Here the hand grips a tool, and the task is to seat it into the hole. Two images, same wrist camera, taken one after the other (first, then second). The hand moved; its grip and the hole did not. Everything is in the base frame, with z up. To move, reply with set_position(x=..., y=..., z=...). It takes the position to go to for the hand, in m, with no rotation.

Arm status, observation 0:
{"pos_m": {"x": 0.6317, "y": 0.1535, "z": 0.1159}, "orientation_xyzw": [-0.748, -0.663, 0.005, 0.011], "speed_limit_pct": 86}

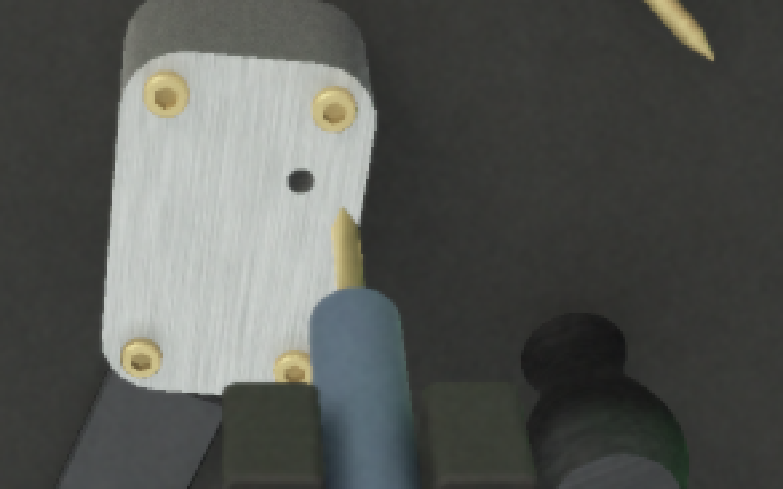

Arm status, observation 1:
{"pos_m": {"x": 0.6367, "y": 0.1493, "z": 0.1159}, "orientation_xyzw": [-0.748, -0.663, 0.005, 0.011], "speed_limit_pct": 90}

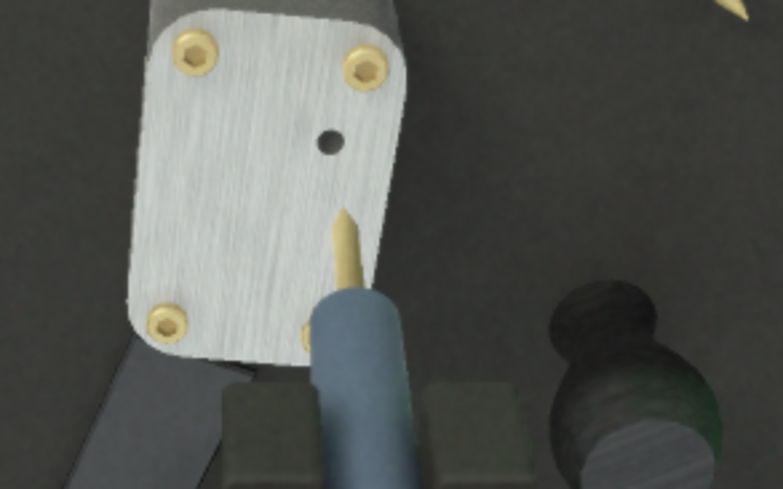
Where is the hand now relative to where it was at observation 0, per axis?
{"x": 0.0050, "y": -0.0042, "z": 0.0000}
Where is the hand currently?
{"x": 0.6367, "y": 0.1493, "z": 0.1159}
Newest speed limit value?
90%
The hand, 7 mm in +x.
set_position(x=0.6437, y=0.1493, z=0.1159)
